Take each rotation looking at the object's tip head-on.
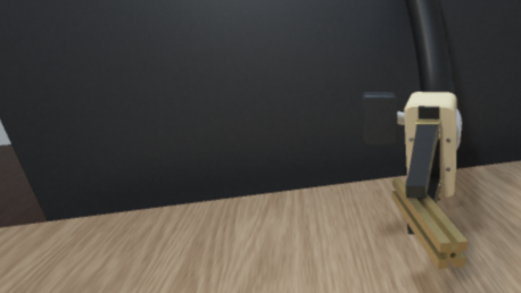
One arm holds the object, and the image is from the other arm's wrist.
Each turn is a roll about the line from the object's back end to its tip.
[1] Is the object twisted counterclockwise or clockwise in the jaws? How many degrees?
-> 8° clockwise
